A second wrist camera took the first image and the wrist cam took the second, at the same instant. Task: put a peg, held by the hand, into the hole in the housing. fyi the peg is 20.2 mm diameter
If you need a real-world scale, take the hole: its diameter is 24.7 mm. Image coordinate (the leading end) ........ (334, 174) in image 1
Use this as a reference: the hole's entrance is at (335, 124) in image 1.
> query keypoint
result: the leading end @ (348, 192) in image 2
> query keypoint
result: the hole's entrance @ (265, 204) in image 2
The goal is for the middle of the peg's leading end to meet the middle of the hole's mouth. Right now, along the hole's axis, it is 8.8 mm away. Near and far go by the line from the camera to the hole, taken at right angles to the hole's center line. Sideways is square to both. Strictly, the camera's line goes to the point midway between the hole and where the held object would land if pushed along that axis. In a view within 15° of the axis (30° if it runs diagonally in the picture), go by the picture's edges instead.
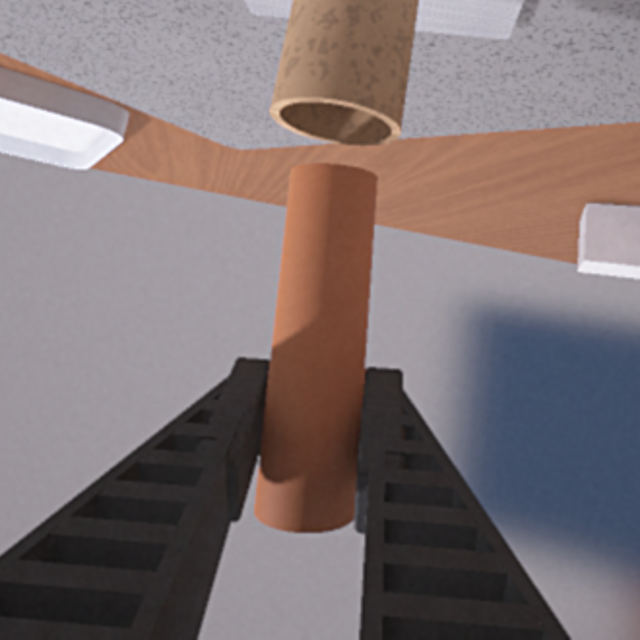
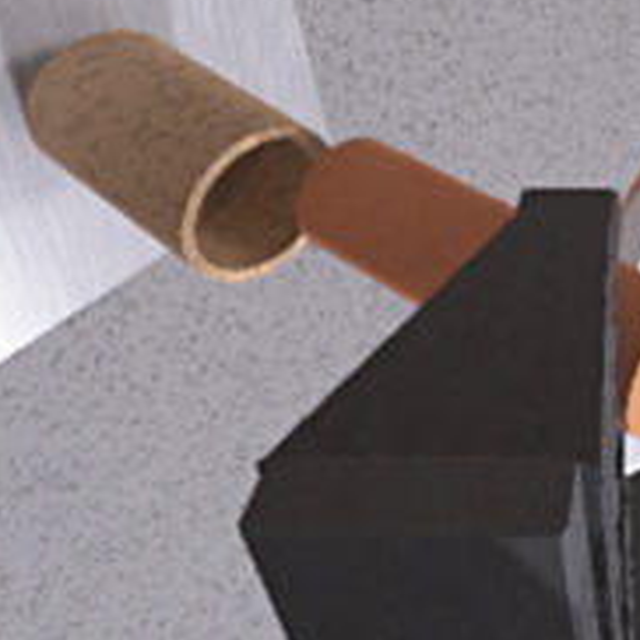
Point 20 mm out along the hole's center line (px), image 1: (319, 214)
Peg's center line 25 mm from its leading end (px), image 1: (324, 284)
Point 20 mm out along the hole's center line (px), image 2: (342, 256)
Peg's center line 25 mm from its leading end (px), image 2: (449, 246)
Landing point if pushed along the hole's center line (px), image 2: (316, 171)
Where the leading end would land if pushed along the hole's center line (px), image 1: (340, 139)
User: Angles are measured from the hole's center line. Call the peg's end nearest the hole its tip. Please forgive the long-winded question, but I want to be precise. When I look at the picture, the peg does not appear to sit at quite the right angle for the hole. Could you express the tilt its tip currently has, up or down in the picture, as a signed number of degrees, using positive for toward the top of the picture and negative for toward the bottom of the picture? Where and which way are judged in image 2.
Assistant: -2°
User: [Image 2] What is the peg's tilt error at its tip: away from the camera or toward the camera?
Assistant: The tip is off by 4° away from the camera.
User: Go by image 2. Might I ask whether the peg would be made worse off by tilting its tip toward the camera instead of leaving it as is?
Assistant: No
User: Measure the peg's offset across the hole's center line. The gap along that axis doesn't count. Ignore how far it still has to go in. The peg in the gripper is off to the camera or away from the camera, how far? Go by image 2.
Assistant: Away from the camera, 4.7 mm.
